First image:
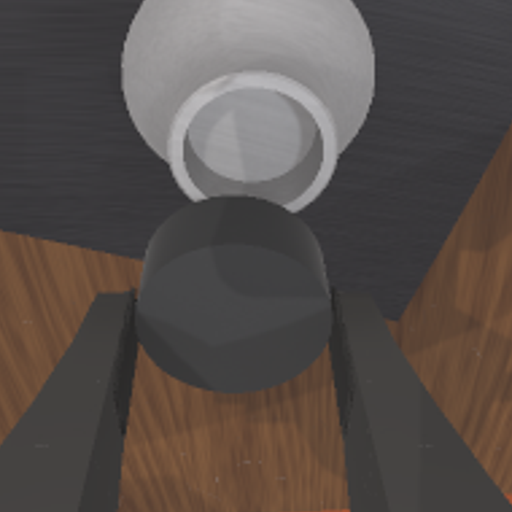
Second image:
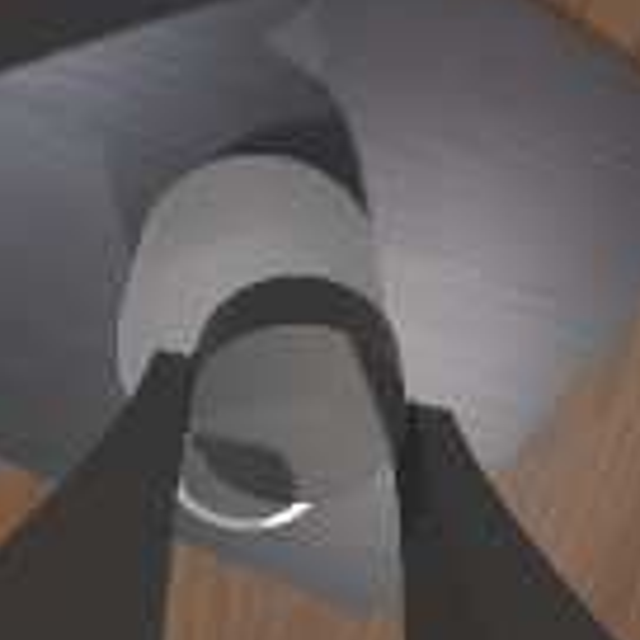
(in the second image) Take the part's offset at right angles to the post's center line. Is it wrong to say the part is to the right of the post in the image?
No
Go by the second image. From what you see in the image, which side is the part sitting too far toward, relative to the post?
The right
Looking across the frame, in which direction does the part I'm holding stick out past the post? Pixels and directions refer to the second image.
To the right.
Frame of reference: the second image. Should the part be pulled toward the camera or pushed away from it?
pushed
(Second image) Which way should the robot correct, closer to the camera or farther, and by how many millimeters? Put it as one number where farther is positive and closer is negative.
+20.5 mm
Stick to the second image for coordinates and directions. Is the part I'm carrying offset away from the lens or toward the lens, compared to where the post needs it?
It's offset toward the lens.
